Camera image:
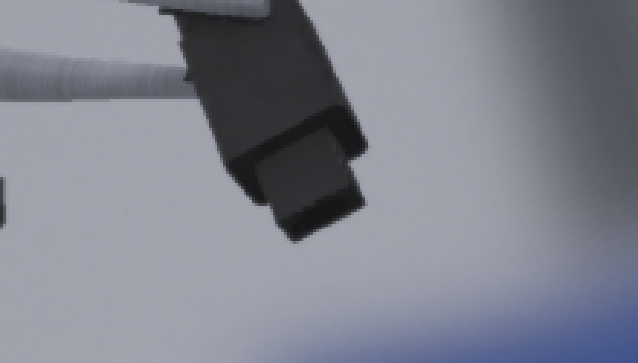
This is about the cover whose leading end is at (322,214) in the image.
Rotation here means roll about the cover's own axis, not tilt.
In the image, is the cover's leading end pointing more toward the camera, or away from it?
toward

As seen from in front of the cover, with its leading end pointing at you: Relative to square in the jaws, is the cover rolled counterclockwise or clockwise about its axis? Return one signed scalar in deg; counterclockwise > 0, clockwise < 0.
13.3

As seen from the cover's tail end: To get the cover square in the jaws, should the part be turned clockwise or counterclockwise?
counterclockwise

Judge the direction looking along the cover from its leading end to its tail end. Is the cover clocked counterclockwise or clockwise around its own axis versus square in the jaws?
counterclockwise
